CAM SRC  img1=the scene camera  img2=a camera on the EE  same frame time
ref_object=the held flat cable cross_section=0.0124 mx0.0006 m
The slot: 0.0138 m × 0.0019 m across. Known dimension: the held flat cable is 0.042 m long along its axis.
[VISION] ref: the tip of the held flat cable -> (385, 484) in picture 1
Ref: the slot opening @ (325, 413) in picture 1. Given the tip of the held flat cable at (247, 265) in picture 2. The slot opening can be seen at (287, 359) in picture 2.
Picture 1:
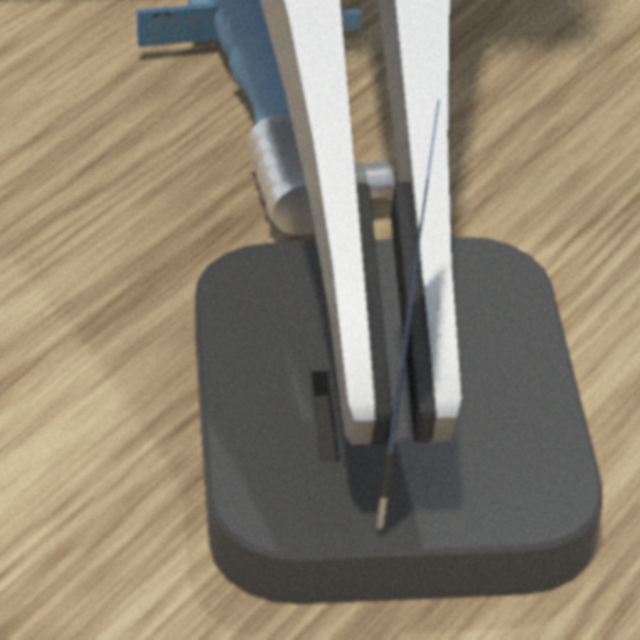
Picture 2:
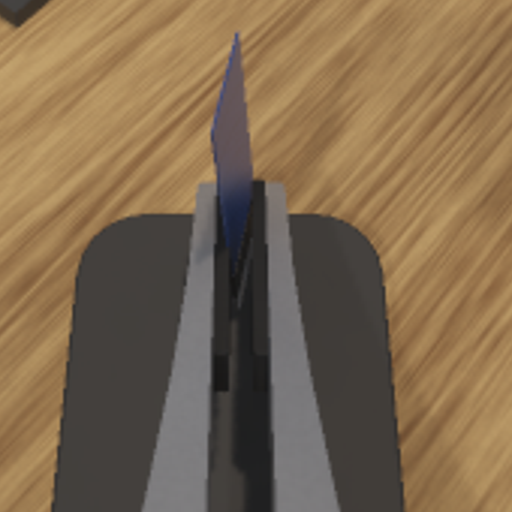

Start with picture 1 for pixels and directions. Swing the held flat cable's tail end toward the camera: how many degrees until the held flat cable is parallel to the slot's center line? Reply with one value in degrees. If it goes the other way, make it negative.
2

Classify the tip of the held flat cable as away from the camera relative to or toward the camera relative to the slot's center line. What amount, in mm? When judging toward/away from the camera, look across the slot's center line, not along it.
toward, 11 mm

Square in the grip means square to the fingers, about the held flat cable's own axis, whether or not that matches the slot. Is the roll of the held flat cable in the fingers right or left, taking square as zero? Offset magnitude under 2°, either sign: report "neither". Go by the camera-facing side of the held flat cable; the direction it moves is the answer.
left

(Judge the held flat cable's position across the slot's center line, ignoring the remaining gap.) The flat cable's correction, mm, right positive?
-6 mm

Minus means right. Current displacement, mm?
-6 mm

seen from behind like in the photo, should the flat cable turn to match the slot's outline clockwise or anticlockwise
anticlockwise

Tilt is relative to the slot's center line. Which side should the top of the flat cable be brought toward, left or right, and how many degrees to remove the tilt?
Left, 3°

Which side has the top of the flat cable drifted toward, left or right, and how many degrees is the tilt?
Right, 3°

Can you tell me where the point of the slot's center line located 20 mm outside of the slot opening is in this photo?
(332, 265)

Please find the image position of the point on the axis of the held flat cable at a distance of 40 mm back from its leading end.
(430, 158)

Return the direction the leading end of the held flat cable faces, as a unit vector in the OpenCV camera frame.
[-0.07, 0.79, 0.61]

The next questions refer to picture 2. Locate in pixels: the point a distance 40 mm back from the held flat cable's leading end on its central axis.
(226, 93)

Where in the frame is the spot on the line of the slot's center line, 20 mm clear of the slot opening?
(293, 285)

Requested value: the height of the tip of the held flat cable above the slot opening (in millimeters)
1 mm

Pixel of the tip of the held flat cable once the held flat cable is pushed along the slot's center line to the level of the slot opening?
(247, 269)

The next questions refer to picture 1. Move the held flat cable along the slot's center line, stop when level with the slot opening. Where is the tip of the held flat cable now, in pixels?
(385, 492)
